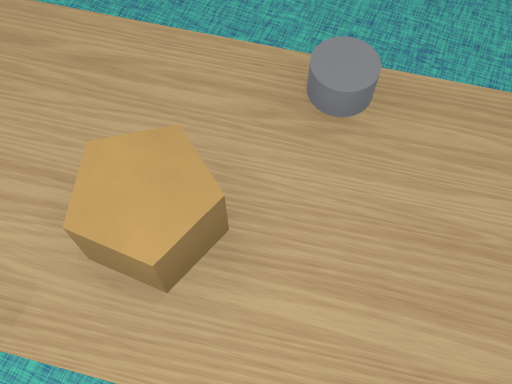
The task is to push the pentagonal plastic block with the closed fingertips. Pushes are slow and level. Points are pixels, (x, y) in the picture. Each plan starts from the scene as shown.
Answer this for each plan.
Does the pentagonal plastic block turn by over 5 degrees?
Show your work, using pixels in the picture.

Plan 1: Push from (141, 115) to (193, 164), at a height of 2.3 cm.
Center of mass: (149, 207)
Looking along the push, its line passes 3.3 cm left of the center of mass.
Pushing on the left turns it clockwise.
Answer: Yes

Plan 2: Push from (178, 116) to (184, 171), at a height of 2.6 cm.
Center of mass: (149, 207)
Looking along the push, its line passes 2.0 cm left of the center of mass.
Pushing on the left turns it clockwise.
Answer: Yes
